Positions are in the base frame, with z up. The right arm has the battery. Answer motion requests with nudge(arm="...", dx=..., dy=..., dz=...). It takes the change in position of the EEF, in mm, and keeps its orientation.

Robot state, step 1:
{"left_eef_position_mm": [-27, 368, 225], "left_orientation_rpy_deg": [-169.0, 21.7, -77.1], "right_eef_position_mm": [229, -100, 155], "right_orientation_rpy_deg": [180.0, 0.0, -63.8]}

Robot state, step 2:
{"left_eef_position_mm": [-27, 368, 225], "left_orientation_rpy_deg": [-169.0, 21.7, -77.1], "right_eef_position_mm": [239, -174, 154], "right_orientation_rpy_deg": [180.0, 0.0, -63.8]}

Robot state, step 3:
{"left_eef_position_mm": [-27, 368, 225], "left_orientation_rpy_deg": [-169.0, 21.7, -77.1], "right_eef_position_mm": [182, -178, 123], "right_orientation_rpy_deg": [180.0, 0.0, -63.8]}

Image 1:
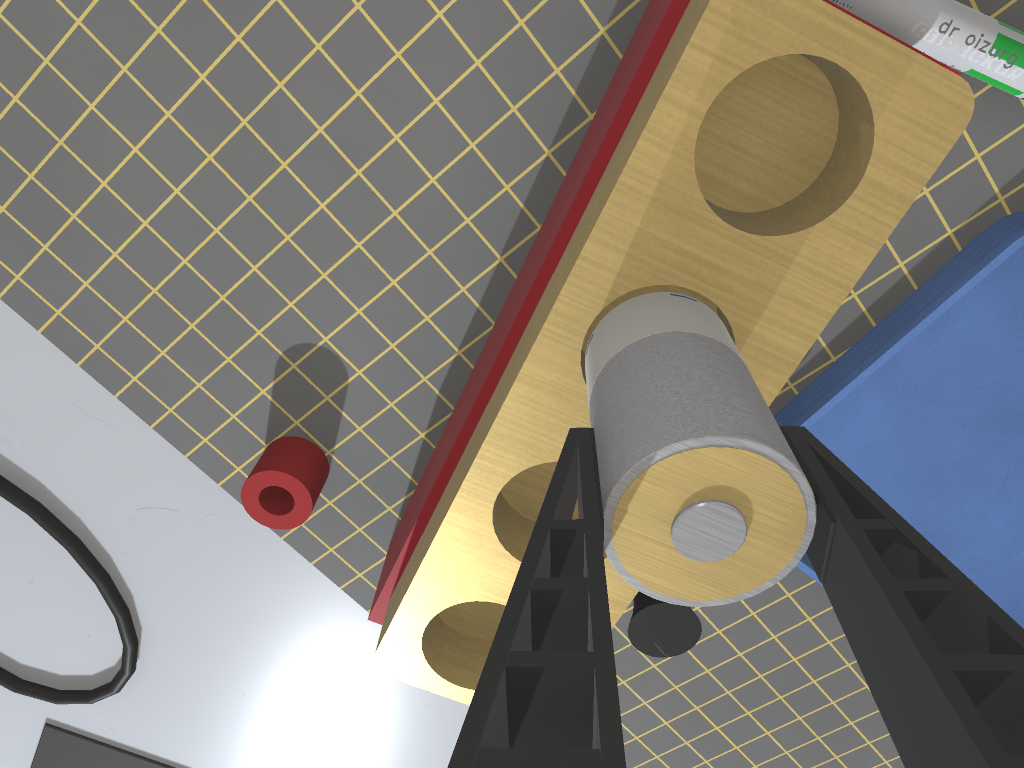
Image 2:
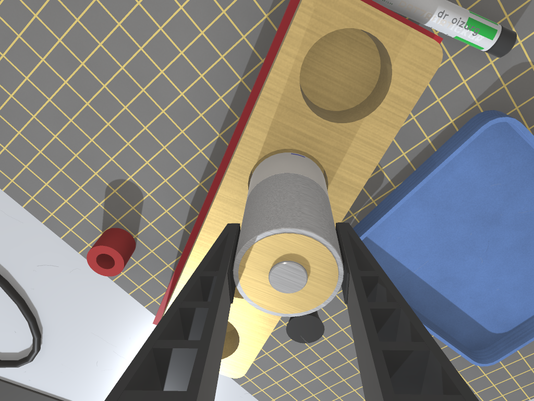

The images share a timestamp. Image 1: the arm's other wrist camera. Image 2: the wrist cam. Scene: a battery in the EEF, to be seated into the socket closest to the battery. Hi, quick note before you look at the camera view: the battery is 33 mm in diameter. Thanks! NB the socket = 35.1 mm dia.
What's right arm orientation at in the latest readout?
[180.0, 0.0, -63.8]
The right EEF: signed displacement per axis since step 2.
[-57, -4, -31]
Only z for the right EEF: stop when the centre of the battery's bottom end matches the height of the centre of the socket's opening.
nudge(arm="right", dx=0, dy=0, dz=-1)
